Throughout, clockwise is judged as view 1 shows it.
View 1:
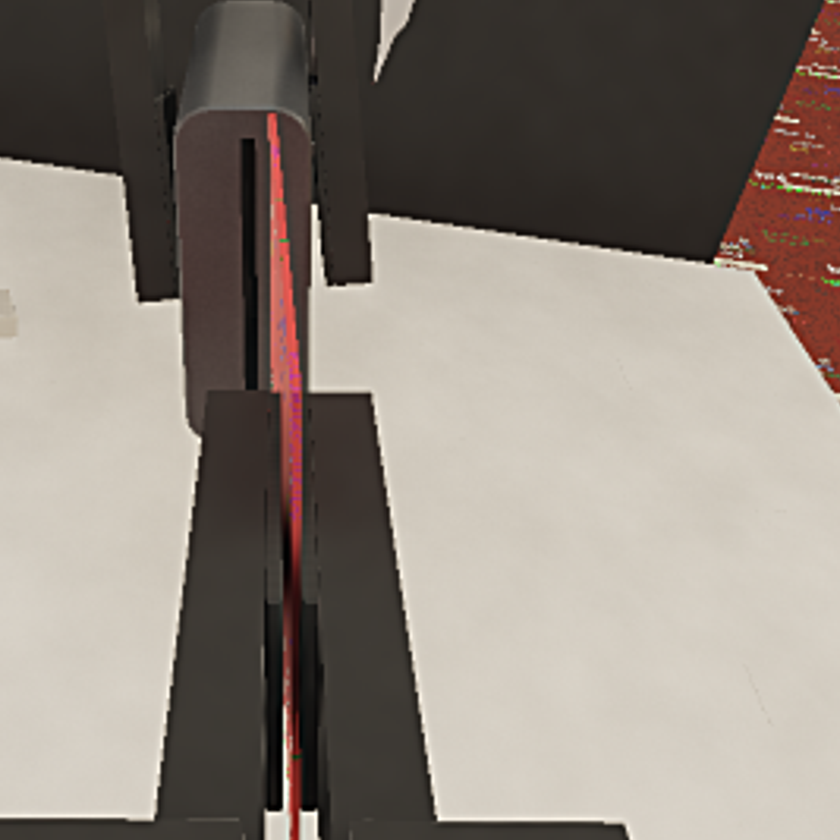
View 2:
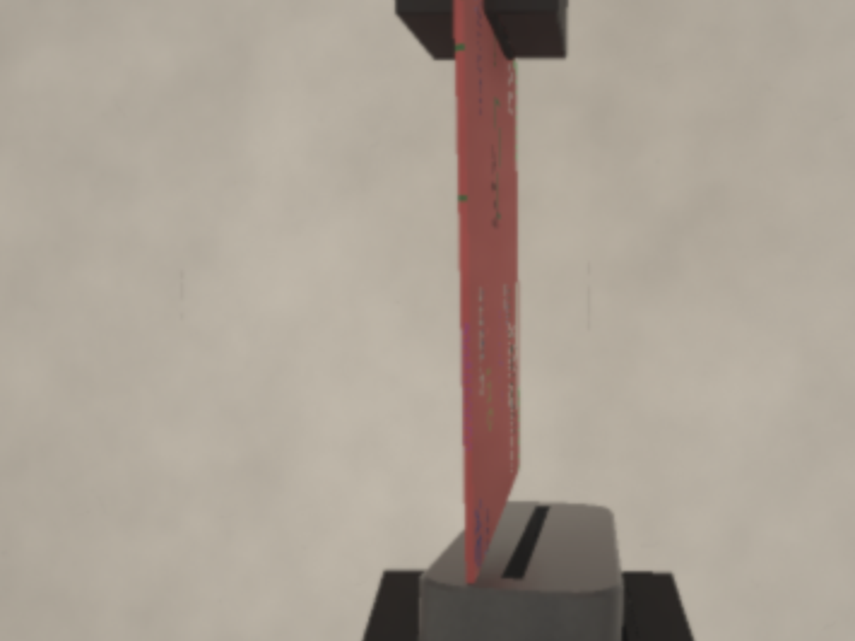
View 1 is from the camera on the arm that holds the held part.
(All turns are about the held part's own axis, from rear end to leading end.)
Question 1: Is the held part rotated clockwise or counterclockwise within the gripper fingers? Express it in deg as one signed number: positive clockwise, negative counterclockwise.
0
